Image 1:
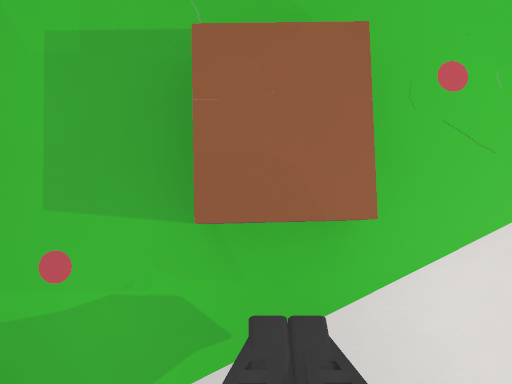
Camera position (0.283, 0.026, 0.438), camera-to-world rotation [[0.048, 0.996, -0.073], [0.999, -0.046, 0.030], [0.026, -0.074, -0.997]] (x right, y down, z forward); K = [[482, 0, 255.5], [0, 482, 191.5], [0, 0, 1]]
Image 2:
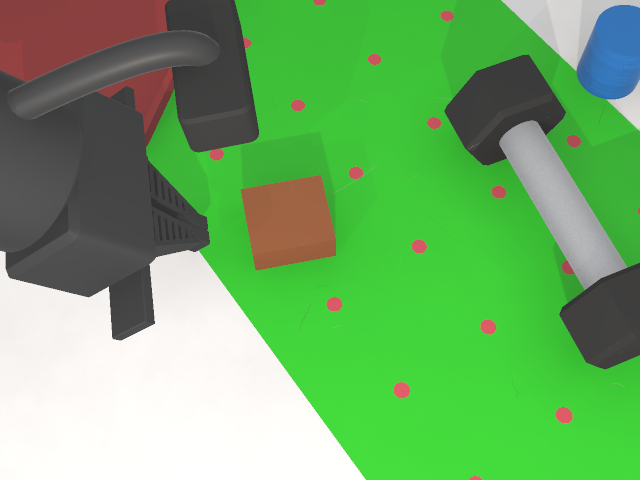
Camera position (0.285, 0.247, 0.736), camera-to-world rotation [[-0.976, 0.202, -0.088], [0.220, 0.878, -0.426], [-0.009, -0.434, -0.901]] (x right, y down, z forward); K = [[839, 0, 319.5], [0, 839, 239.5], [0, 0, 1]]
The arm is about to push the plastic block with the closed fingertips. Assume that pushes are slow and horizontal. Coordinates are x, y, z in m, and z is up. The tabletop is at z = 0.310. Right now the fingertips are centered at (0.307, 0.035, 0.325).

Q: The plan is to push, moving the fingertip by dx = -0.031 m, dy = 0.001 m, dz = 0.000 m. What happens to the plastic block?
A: It slides along with almost no turn.

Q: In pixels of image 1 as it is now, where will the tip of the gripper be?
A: (283, 201)

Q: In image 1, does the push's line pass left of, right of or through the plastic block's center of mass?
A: Through it
